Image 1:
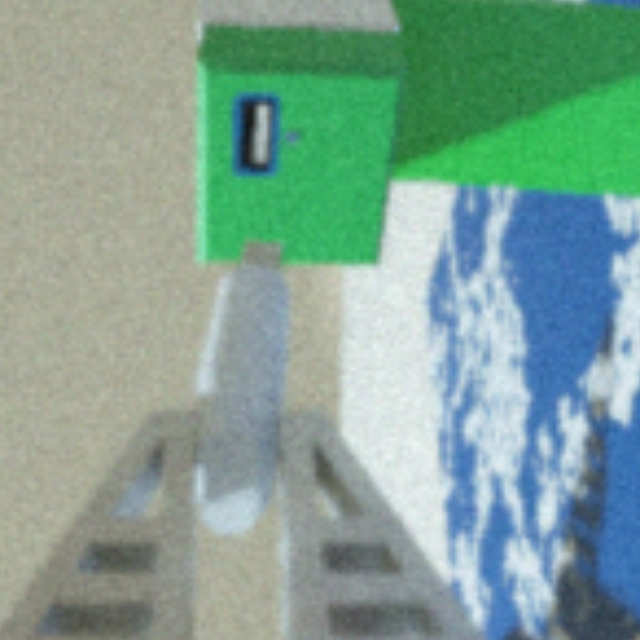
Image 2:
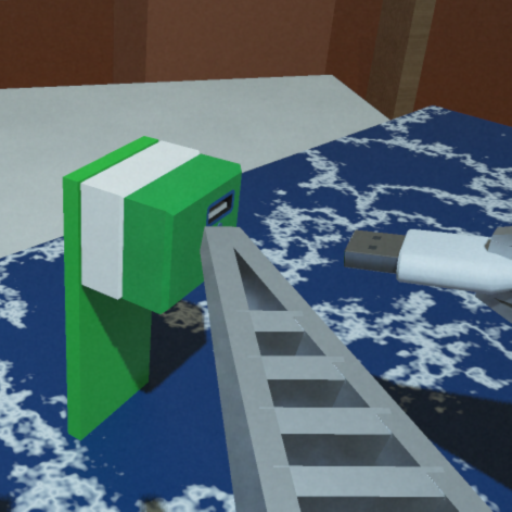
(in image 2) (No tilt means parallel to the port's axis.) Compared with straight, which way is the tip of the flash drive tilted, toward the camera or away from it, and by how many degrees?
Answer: Toward the camera, 6°
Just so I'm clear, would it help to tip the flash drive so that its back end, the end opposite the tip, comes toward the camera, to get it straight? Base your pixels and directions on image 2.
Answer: Yes
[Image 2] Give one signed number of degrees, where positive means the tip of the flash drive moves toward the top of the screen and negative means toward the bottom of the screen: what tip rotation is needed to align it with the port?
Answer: 11
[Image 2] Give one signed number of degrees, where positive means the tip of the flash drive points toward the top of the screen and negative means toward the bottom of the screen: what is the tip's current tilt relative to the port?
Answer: -11
